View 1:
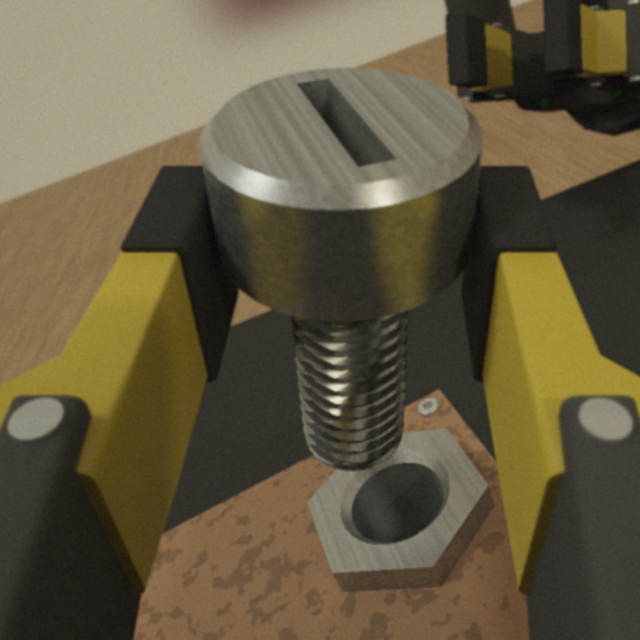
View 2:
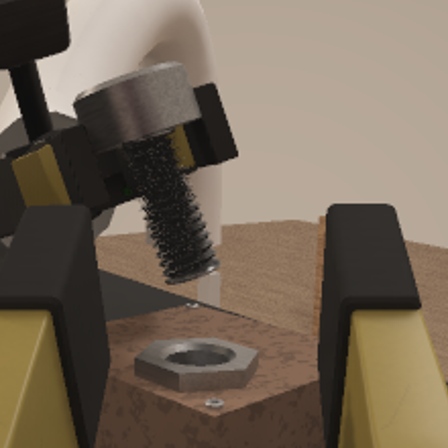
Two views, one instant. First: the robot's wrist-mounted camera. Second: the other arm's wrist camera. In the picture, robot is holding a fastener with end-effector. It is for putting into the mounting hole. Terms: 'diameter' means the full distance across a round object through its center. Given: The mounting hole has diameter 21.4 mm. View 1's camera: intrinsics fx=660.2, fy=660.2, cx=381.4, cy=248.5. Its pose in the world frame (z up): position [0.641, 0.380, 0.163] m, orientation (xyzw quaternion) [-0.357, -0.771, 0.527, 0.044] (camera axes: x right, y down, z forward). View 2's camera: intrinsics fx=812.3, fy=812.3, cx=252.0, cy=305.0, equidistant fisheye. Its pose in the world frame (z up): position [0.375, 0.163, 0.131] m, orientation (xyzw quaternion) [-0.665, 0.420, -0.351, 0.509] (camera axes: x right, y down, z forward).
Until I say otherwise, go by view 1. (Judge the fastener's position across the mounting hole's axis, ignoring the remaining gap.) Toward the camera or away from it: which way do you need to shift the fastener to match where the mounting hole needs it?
Away
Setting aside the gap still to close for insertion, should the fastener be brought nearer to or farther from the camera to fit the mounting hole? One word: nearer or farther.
farther
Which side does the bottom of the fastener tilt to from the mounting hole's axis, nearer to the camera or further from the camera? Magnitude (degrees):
15 degrees further
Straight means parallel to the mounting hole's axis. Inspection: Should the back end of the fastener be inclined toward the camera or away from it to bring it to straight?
The back end should be inclined 15° away from the camera.
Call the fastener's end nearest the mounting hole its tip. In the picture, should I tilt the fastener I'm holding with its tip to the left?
No
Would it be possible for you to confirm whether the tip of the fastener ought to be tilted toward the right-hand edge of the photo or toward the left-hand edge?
It ought to be tilted toward the right-hand edge.
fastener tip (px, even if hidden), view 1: [354, 430]
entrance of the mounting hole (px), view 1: [394, 494]
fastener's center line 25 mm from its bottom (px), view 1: [350, 340]
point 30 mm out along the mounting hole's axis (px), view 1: [349, 392]
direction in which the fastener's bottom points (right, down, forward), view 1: [0.00, 0.79, 0.61]
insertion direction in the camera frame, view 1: [0.31, 0.84, 0.44]
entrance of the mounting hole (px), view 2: [197, 354]
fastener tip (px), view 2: [193, 275]
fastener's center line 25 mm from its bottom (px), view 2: [168, 202]
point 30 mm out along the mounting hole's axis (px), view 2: [200, 264]
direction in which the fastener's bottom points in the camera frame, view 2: [0.31, 0.93, 0.21]
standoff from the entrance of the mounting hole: 25 mm
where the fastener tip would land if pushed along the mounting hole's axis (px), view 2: [192, 349]
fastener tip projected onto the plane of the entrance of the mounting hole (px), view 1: [392, 515]
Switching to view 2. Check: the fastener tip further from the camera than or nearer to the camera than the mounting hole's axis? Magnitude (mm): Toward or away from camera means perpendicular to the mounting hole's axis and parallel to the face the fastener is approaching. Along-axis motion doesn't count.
5 mm further
